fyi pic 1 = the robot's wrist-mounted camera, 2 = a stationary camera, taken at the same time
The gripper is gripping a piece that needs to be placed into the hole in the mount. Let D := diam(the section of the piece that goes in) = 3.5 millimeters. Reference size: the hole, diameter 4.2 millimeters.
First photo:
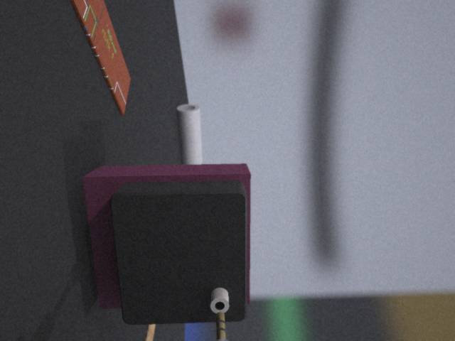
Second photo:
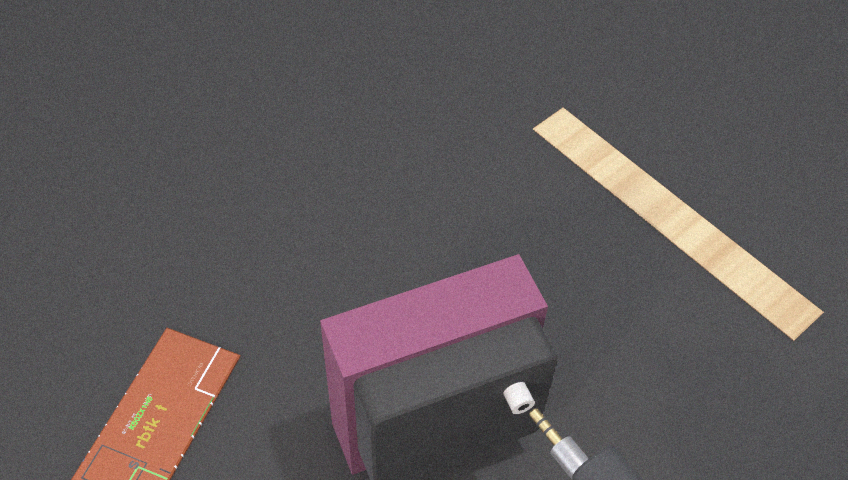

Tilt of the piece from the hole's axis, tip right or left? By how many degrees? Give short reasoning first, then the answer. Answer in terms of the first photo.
Tip at (220, 313)
10 mm back along its center line: (220, 336)
If it were straight, that would be at (220, 332)
The difference has a component of 0.6 px right
At about 2.59 px/mm, that's 0.6 / 2.59 = 0.2 mm
Its tail end leans asin(0.2 / 10) = 1° that way, so its tip points left
=> 1 degree left
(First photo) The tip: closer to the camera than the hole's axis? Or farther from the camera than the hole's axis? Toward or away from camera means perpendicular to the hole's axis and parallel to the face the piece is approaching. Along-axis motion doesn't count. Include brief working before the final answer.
The first photo: tip at (220, 313), hole at (219, 305)
The second photo: tip at (532, 411), hole at (523, 407)
Let g be the gap along the axis, d the offset away from the first photo's camera, and s the offset to the right in the first photo
s ≈ 0.1 mm
In the first photo it looks 3.0 mm out along the axis: 0.62 g + 0.79 d = 3.0
In the second photo it looks 2.4 mm out along the axis: 0.93 g + 0.11 d - 0.34 s = 2.4
Solving: g = 2.4 mm, d = 1.9 mm
=> Farther
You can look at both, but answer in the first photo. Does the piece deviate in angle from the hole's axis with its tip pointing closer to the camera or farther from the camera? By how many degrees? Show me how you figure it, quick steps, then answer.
If it were straight, the piece would be seen about 39° from end-on
It's seen about 52° from end-on
Its tail end leans 52 - 39 = 13° farther from the camera, so its tip points closer to the camera
=> 13 degrees closer
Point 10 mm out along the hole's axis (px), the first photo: (220, 323)
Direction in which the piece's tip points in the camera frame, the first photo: [-0.05, -0.44, 0.90]
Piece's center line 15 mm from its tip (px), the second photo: (562, 447)
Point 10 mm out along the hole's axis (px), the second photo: (537, 434)
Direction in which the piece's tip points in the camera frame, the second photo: [-0.57, -0.67, 0.48]
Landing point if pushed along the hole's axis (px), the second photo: (529, 404)
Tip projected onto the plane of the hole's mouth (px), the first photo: (220, 309)
